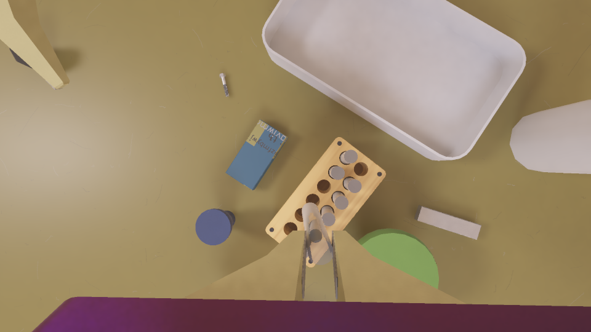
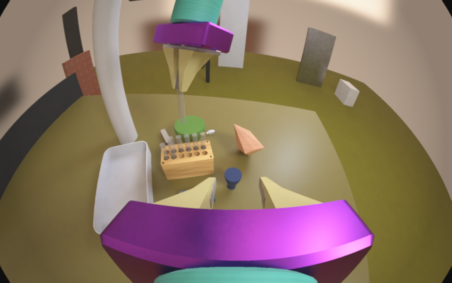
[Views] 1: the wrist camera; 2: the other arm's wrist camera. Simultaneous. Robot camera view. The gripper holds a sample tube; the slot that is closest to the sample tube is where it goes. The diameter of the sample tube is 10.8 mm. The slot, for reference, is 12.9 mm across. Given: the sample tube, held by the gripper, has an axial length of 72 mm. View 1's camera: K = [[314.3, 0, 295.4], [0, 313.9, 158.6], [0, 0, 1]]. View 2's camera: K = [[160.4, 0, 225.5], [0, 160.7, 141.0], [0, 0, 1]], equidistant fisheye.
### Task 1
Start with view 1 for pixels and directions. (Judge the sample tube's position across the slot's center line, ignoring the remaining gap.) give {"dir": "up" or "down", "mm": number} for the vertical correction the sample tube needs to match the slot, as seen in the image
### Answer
{"dir": "down", "mm": 3.1}
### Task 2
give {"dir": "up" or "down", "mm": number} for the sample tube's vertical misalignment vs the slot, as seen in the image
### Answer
{"dir": "up", "mm": 3.1}
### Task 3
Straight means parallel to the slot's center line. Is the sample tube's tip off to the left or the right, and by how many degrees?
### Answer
The left, 5.0°
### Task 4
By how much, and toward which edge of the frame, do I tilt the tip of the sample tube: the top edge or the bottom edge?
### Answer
5.8° toward the bottom edge
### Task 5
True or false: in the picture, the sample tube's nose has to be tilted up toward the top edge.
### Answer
False
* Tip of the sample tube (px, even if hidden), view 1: [310, 210]
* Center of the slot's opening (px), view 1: [312, 200]
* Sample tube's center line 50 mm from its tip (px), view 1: [316, 235]
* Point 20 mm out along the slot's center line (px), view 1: [312, 203]
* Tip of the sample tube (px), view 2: [182, 122]
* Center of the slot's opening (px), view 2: [189, 154]
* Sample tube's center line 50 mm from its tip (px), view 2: [180, 95]
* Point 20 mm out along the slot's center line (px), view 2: [188, 148]
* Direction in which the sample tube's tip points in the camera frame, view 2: [-0.05, 0.81, 0.59]
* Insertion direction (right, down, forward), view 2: [-0.06, 0.72, 0.69]
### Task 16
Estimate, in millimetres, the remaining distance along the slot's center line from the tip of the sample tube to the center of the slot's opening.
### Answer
Can't tell exactly from this far: probably 70 to 100 mm. A closer look would help.
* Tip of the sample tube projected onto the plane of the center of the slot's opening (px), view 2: [188, 155]
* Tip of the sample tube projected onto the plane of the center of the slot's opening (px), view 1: [312, 197]
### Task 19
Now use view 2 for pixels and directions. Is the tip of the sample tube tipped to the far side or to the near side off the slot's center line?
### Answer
Near side
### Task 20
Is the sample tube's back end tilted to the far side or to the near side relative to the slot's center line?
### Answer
Far side
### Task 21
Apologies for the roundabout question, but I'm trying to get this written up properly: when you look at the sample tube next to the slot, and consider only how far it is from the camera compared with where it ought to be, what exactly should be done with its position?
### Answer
Move it farther from the camera
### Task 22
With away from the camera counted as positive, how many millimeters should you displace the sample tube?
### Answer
2.0 mm
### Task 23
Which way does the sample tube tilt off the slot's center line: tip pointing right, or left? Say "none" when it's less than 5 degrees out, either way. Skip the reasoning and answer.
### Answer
none
